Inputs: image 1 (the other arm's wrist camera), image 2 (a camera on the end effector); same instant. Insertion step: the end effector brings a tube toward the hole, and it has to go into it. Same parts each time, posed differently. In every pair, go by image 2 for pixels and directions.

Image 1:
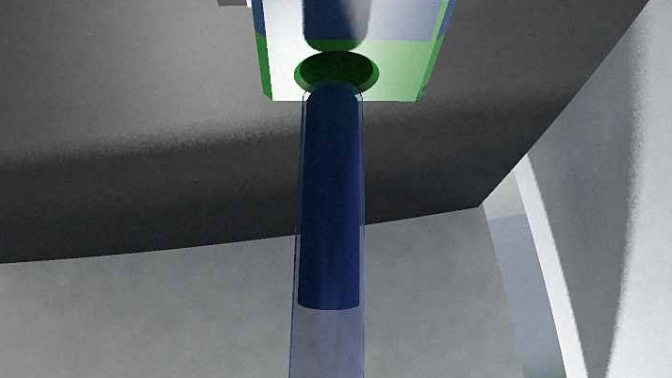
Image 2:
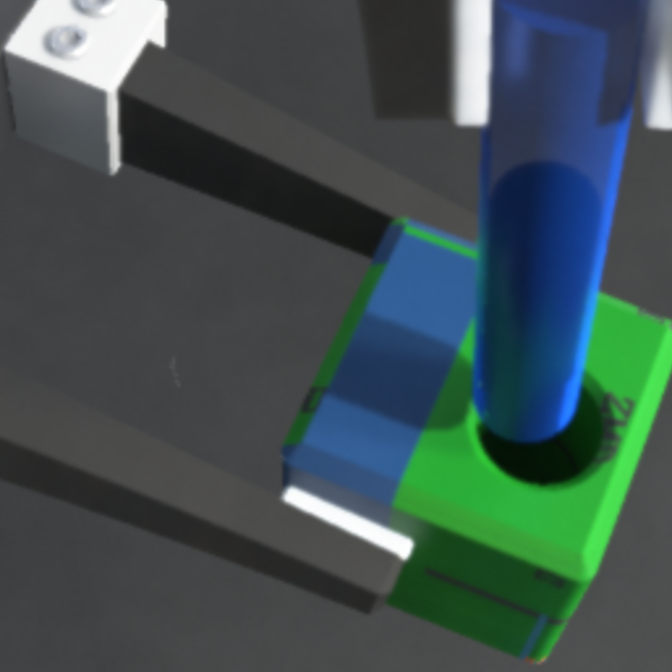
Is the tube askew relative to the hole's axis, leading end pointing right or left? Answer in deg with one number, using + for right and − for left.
4
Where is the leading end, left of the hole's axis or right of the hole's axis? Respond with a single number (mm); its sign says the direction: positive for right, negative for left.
-3
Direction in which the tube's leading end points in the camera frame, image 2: [0.02, 0.36, 0.93]

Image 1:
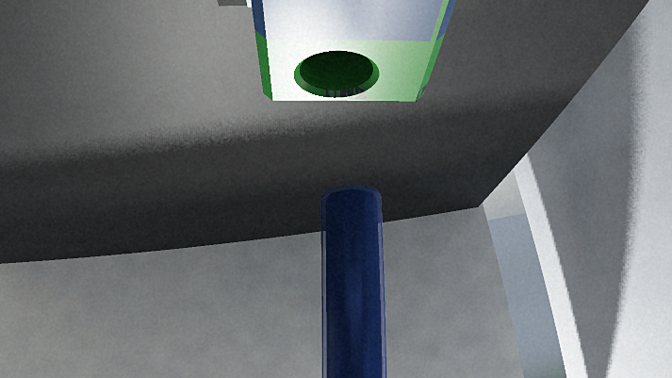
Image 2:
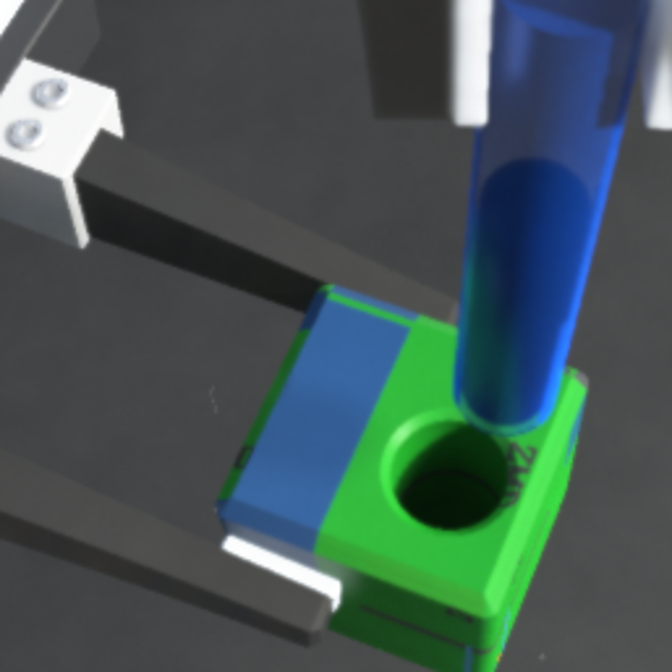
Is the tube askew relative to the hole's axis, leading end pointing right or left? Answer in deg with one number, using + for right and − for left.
-2
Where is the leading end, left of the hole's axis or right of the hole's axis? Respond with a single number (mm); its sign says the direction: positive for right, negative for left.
6
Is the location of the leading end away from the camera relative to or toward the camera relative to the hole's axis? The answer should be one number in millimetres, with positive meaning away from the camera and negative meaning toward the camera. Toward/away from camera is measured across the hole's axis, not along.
1
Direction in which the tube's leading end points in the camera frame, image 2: [-0.01, 0.35, 0.94]

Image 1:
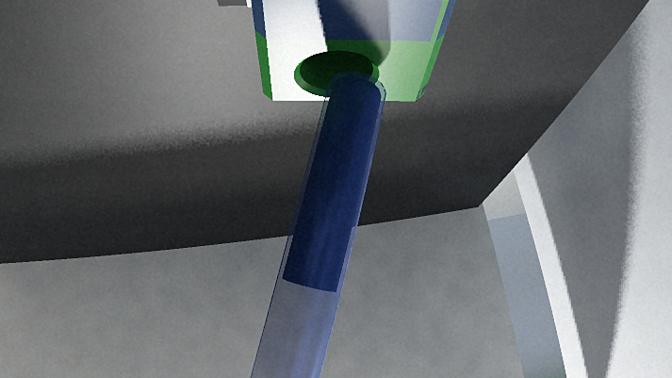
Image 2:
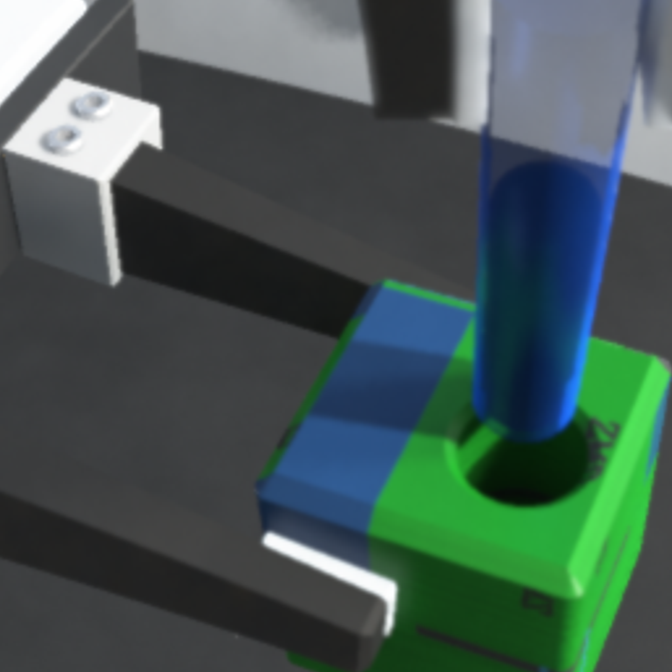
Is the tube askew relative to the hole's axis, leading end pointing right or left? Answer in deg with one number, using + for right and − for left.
-1
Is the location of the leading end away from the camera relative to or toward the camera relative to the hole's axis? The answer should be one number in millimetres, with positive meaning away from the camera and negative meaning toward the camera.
5
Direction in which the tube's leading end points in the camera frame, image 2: [0.02, 0.36, 0.93]
